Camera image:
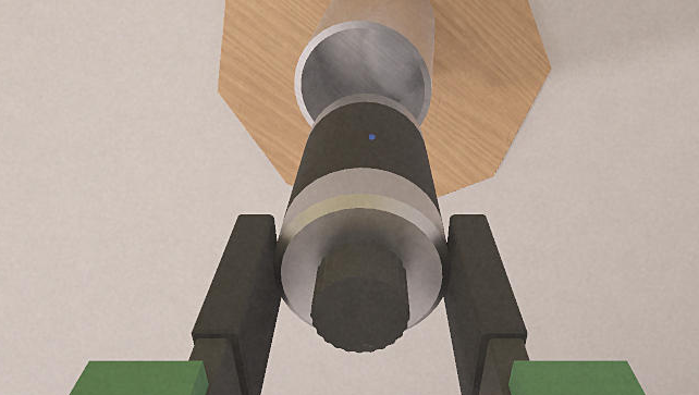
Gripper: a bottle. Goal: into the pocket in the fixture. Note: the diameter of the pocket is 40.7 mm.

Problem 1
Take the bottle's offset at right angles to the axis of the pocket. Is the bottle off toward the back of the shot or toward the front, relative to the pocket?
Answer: Toward the back
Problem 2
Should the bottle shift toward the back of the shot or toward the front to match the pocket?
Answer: Toward the front
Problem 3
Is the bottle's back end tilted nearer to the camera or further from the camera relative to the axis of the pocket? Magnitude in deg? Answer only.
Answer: 9.5 deg nearer
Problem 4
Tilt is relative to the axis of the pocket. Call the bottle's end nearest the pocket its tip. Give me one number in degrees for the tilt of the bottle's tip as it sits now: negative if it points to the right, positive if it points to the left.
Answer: +3.9°
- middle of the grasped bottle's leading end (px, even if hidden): (366, 149)
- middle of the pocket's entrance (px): (362, 92)
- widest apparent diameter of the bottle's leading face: 104 px
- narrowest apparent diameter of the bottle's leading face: 97 px
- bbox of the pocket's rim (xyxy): [301, 28, 424, 146]
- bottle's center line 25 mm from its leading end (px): (364, 183)
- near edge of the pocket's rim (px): (377, 30)
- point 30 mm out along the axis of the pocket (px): (349, 137)
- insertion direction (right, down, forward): [0.11, -0.65, 0.75]
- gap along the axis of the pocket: 14.2 mm
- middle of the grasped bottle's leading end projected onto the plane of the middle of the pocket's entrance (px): (370, 128)
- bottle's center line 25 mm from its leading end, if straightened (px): (355, 194)
